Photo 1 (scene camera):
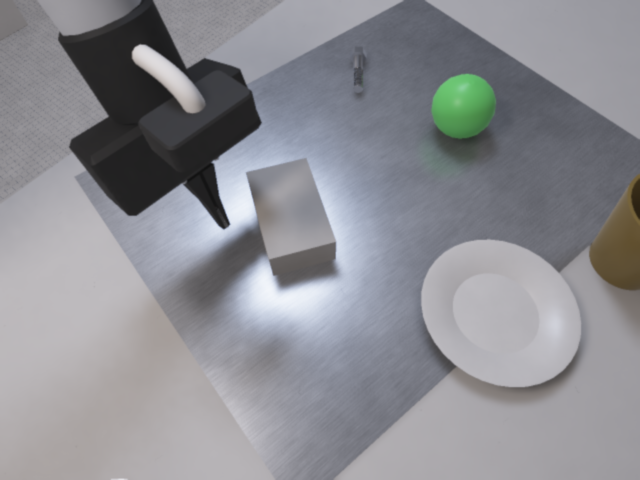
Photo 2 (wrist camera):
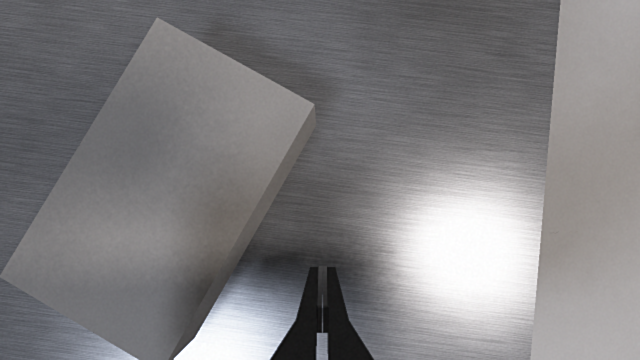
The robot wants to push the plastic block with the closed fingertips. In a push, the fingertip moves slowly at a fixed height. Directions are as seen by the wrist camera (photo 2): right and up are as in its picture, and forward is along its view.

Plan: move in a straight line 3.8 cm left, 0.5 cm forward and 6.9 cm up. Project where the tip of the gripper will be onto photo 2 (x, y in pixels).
(220, 89)

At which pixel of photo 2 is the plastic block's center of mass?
(177, 191)

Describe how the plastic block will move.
It slides, and turns counterclockwise by about 30° (seen from above).
